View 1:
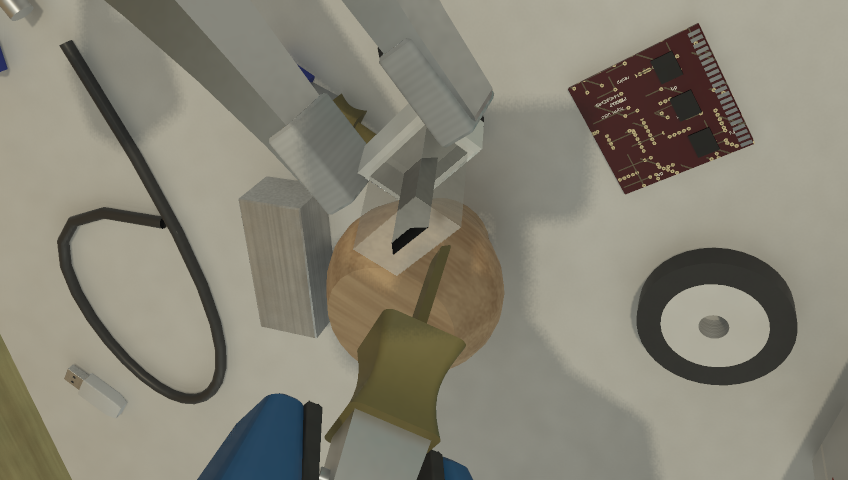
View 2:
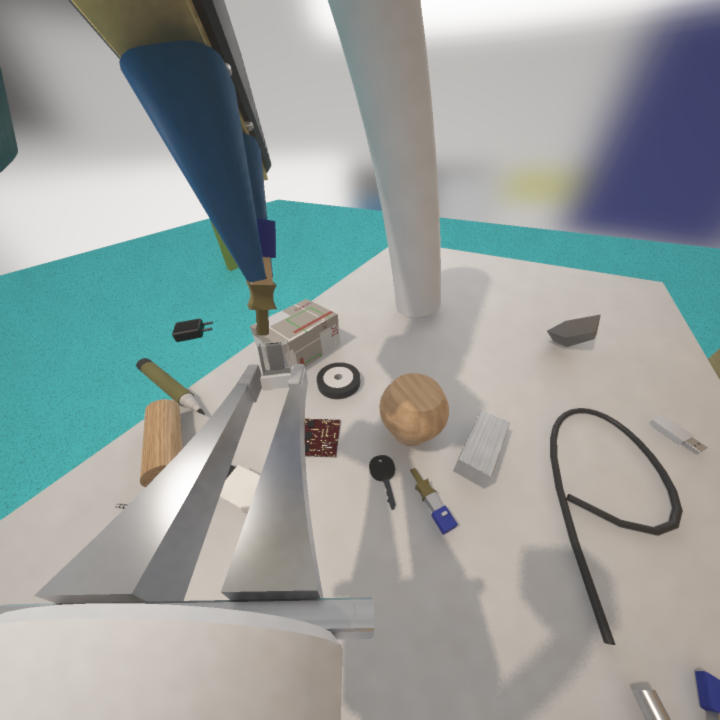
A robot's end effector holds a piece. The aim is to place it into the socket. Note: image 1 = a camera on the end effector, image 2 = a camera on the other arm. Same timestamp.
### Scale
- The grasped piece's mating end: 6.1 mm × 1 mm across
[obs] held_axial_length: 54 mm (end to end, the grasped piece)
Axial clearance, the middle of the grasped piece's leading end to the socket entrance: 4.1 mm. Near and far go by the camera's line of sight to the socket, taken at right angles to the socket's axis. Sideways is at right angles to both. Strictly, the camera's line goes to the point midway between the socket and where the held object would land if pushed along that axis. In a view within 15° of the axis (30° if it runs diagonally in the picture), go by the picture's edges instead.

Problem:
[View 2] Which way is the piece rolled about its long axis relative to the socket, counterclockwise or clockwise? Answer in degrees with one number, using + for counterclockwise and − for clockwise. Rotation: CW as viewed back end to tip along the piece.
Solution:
18
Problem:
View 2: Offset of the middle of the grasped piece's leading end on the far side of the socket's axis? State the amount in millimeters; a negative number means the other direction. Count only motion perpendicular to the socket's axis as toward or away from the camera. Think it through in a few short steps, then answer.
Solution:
View 2: tip at (263, 335), socket at (273, 343)
View 1: tip at (439, 254), socket at (405, 238)
Let g be the gap along the axis, d the offset away from view 2's camera, and s the offset to the right in view 2
s ≈ -4.0 mm
In view 2 it looks 4.9 mm out along the axis: 0.96 g + 0.27 d = 4.9
In view 1 it looks 4.8 mm across the axis (right is positive): 0.93 d - 0.37 s = 4.8
Solving: g = 4.1 mm, d = 3.6 mm
Answer: 3.6
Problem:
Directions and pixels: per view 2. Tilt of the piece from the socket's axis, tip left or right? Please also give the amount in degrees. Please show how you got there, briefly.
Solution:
Tip at (263, 335)
50 mm back along its center line: (259, 228)
If it were straight, that would be at (242, 228)
The difference has a component of 16.2 px right
At about 2.38 px/mm, that's 16.2 / 2.38 = 6.8 mm
Its back end leans asin(6.8 / 50) = 8° that way, so its tip points left
Answer: Left, 8 deg
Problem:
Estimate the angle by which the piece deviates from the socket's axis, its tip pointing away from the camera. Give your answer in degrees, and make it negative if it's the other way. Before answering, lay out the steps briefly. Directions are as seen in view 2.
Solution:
If it were straight, the piece would be seen about 76° from end-on
It's seen about 70° from end-on
Its back end leans 76 - 70 = 6° toward the camera, so its tip points away from the camera
Answer: 6
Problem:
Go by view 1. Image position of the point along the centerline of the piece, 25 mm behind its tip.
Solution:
(383, 426)
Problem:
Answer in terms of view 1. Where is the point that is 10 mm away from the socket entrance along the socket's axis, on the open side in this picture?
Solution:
(396, 294)
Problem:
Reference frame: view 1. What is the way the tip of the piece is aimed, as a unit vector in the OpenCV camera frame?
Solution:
[0.26, -0.74, 0.62]
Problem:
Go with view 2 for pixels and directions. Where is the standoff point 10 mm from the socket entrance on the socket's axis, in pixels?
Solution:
(269, 324)
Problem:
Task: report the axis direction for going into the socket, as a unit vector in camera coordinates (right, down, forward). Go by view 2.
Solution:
[0.05, 0.93, 0.36]
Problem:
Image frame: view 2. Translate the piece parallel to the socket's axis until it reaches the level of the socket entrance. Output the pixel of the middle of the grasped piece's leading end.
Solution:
(264, 342)
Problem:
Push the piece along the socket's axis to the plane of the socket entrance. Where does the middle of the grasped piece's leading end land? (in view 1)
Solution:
(442, 231)
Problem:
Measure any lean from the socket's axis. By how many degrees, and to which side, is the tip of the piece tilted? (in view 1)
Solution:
9° to the right
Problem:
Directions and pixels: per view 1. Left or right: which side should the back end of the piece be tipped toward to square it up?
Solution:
Right
